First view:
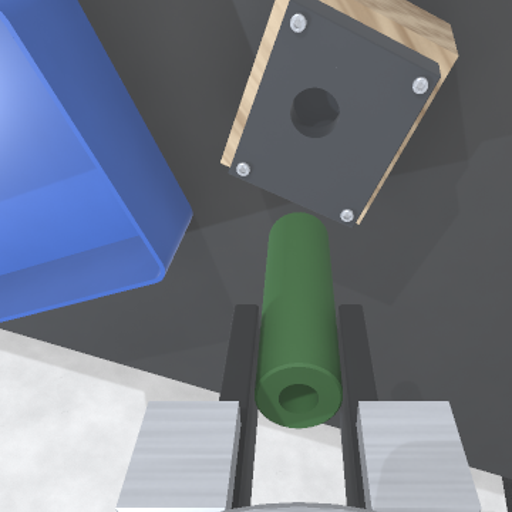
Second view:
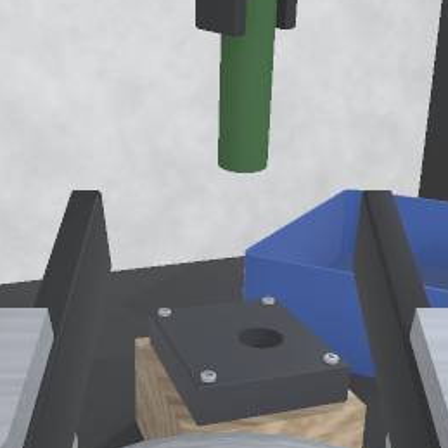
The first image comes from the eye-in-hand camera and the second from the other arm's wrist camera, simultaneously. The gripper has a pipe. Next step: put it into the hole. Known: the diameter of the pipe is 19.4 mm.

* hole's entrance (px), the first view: [314, 113]
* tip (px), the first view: [298, 240]
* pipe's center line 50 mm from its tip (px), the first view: [298, 330]
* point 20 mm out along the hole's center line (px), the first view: [309, 135]
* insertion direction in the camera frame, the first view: [0.12, -0.70, 0.70]
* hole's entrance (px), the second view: [260, 337]
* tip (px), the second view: [242, 164]
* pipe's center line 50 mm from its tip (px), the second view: [247, 31]
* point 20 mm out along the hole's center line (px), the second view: [262, 292]
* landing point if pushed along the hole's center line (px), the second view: [236, 328]
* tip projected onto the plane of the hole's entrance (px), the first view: [318, 145]
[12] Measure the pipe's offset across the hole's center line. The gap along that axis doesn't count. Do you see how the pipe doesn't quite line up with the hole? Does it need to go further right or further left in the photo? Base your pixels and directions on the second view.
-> It needs to go further right.
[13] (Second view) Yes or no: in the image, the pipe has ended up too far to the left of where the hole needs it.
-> Yes
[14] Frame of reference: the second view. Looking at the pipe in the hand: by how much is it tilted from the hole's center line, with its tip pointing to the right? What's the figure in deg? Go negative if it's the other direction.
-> 0
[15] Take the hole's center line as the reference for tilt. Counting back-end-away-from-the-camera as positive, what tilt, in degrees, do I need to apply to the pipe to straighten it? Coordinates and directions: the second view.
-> 9 degrees
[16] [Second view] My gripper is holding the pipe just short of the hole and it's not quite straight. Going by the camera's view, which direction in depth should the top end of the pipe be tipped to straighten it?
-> Away from the camera
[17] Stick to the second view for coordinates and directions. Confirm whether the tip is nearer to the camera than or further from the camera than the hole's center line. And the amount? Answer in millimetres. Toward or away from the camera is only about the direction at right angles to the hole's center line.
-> further, 7.7 mm
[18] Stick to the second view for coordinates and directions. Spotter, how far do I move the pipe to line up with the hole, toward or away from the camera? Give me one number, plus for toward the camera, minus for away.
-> +7.7 mm
